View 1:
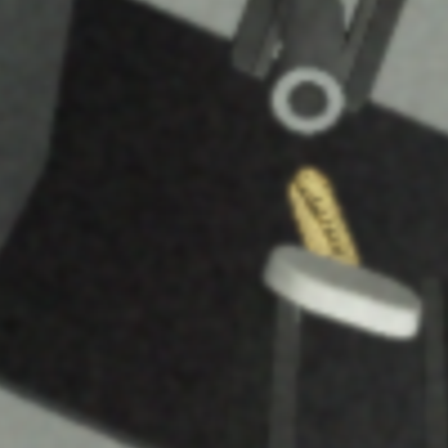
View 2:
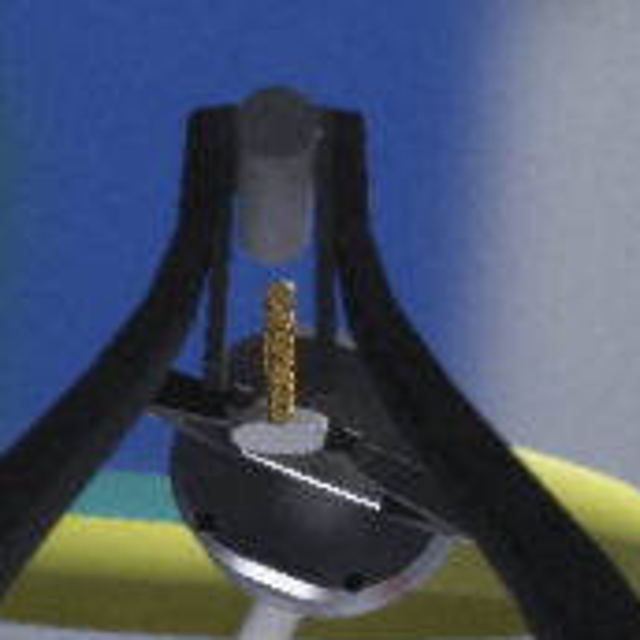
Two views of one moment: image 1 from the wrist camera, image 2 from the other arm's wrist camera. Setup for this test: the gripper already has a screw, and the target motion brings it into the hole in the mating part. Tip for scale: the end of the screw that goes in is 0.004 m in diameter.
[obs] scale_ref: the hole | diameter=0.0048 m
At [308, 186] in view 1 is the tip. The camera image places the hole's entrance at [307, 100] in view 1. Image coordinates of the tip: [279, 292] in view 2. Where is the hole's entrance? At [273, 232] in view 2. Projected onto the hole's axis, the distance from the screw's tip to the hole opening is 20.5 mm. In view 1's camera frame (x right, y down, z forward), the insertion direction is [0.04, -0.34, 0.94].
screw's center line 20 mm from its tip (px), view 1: [326, 238]
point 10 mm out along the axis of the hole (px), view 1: [305, 137]
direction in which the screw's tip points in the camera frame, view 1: [-0.07, -0.12, 0.99]
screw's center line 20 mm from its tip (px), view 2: [279, 374]
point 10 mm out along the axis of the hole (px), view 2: [272, 264]
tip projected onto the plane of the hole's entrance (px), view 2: [281, 230]
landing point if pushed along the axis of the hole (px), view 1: [313, 105]

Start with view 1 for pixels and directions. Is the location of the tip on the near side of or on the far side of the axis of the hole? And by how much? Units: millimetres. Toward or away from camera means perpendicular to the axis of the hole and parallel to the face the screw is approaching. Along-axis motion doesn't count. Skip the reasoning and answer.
0.6 mm to the far side

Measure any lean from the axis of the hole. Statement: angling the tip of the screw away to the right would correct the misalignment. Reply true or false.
true

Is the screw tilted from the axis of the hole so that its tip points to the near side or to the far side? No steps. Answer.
far side

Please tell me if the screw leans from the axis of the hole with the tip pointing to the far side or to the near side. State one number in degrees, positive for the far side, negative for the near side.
14
